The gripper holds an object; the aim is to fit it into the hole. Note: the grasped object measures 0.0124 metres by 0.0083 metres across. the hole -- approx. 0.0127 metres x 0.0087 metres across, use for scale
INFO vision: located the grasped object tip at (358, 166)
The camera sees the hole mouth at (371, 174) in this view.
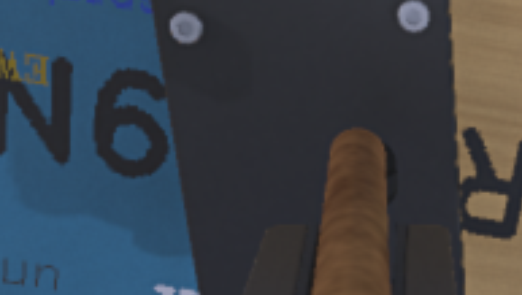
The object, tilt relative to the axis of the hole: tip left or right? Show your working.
Tip at (358, 166)
30 mm back along its center line: (355, 240)
If it were straight, that would be at (337, 241)
The difference has a component of 17.2 px right
At about 7.98 px/mm, that's 17.2 / 7.98 = 2.2 mm
Its back end leans asin(2.2 / 30) = 4° that way, so its tip points left
Answer: Left
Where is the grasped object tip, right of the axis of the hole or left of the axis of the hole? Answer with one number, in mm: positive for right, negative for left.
-2.4
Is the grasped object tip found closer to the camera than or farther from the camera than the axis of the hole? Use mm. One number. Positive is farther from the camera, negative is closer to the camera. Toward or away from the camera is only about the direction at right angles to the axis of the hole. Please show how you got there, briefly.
Tip at (358, 166), hole at (371, 174)
Gap along the axis ≈ 16.9 mm
Pushed straight in, it lands at (367, 134)
Its miss has a component of 37.0 px closer to the camera
Scale that way ≈ 5.62 px/mm
Offset = 37.0 / 5.62 = 6.6 mm
Answer: -6.6
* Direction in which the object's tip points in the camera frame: [-0.08, -0.38, 0.92]
